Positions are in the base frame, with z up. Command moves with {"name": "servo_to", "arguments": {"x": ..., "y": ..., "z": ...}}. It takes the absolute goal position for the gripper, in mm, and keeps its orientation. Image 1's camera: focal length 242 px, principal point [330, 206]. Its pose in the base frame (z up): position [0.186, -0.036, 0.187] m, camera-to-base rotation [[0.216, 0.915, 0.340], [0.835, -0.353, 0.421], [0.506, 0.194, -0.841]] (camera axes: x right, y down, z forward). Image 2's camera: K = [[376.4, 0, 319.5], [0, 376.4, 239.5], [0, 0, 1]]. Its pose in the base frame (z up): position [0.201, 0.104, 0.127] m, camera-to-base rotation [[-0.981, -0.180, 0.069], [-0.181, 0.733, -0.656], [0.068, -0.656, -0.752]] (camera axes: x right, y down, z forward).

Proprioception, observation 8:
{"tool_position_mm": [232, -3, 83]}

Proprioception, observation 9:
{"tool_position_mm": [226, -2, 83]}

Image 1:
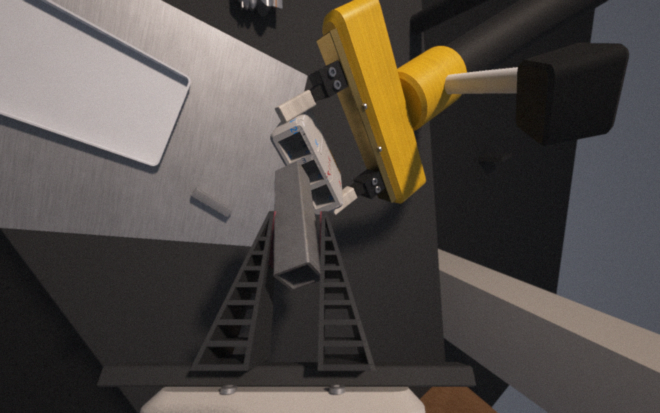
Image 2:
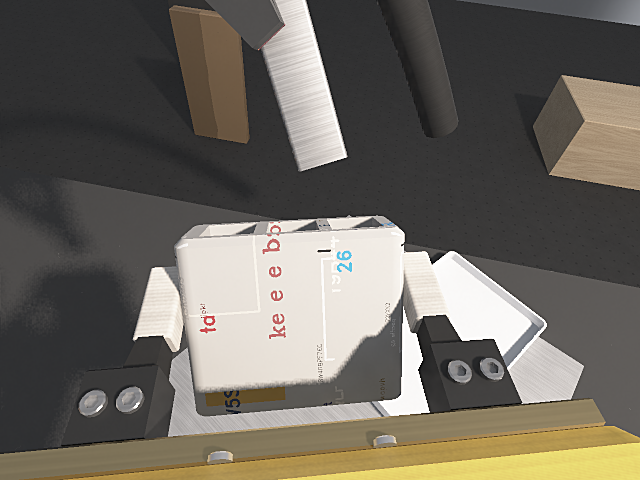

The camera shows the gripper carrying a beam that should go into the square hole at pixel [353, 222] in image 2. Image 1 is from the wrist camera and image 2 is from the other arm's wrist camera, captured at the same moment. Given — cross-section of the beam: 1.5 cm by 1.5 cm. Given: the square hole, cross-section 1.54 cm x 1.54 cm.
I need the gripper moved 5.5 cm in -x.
{"name": "servo_to", "arguments": {"x": 171, "y": -2, "z": 83}}
